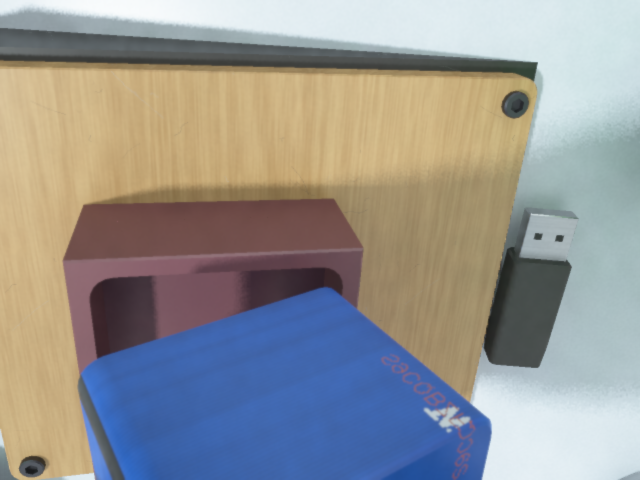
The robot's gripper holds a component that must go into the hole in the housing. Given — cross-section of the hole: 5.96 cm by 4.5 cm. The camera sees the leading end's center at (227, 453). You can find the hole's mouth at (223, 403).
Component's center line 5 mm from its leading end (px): (240, 472)
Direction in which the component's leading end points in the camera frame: [-0.54, -0.40, 0.74]
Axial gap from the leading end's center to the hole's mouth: 13.1 mm
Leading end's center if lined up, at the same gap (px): (228, 453)
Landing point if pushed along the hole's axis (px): (223, 403)
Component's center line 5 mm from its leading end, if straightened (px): (230, 475)
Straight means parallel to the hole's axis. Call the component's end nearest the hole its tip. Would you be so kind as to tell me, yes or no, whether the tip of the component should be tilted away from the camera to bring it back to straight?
Yes
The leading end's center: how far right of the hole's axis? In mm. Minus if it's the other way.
0.0
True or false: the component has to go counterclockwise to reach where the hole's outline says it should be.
False.
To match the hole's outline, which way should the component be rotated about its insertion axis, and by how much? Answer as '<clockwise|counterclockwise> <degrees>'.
clockwise 2
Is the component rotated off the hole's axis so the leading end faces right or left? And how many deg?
21 degrees left
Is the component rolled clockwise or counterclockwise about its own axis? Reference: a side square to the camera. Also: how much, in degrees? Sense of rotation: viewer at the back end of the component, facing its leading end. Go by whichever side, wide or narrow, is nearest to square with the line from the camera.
20 degrees clockwise
